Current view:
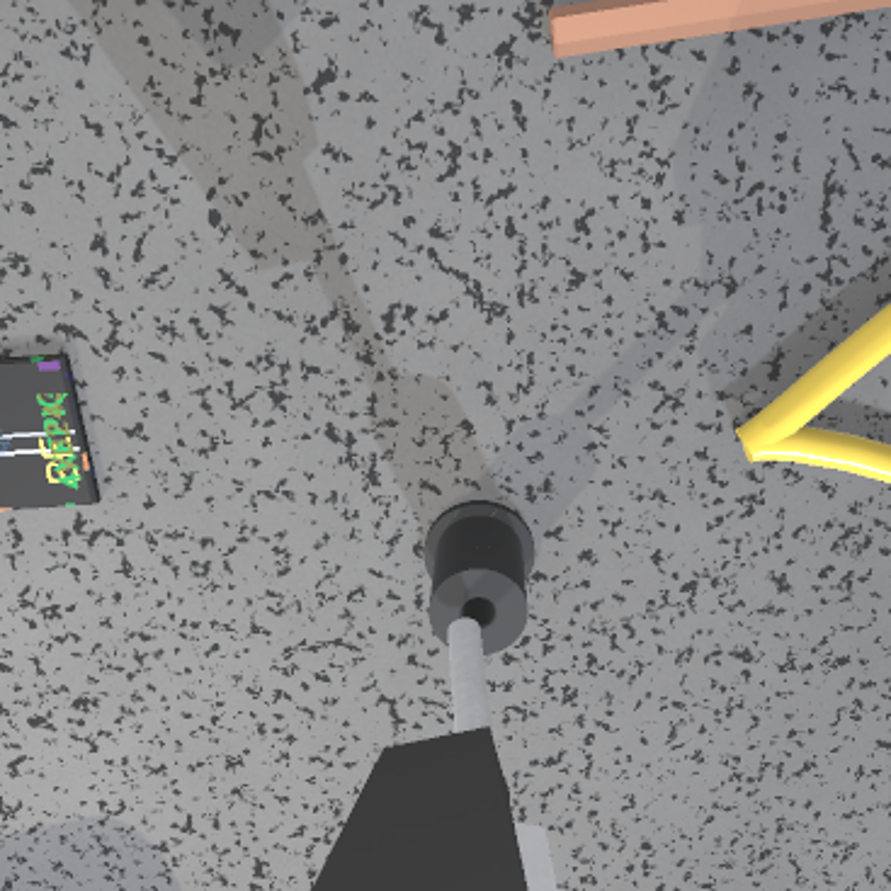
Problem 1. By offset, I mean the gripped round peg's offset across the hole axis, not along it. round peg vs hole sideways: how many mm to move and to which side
2.1 mm, right
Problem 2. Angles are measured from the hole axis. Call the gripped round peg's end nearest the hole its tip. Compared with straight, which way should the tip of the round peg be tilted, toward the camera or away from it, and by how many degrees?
Away from the camera, 7°
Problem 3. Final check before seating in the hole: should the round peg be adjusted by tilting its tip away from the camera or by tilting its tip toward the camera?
It should be adjusted by tilting its tip 7° away from the camera.
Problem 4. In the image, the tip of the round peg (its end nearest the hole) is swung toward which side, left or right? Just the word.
left
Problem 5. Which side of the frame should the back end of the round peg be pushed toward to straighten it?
Left
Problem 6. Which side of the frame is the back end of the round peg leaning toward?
Right
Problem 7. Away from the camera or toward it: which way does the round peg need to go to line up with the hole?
toward
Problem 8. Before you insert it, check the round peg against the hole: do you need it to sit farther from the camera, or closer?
Closer
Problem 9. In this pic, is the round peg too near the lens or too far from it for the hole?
Too far
